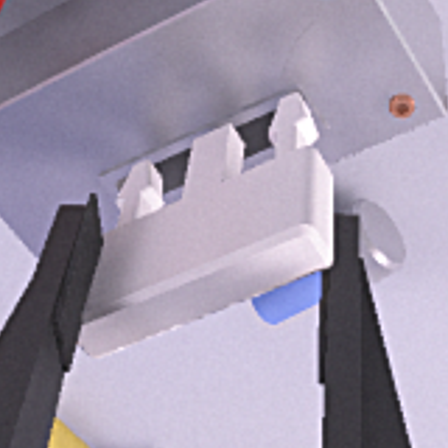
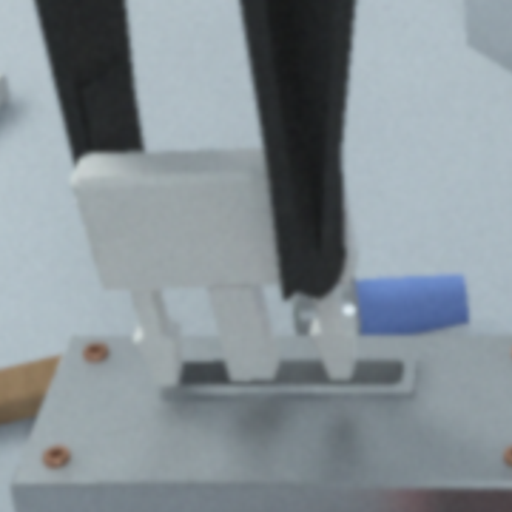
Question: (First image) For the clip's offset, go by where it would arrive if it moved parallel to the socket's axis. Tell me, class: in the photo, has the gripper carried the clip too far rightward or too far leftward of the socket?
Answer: It has carried it too far rightward.
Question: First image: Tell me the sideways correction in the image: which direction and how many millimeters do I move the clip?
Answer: Left, 1.0 mm
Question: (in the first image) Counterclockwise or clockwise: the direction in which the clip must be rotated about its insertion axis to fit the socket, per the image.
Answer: counterclockwise
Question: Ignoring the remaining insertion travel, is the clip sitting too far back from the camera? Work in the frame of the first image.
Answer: No.
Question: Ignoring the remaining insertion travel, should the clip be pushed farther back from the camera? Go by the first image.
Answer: Yes.
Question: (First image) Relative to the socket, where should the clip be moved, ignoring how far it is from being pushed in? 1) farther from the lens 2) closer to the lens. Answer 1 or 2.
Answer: 1
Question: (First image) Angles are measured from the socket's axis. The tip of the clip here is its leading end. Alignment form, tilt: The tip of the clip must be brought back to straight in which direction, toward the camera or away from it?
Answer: The tip must be brought back 5° toward the camera.
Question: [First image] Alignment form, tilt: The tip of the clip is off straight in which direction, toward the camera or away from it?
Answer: The tip is off straight by 5° away from the camera.
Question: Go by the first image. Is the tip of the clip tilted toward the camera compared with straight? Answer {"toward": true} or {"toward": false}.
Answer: {"toward": false}
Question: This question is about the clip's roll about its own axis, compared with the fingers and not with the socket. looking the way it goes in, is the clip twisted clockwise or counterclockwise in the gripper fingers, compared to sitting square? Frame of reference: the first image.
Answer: counterclockwise
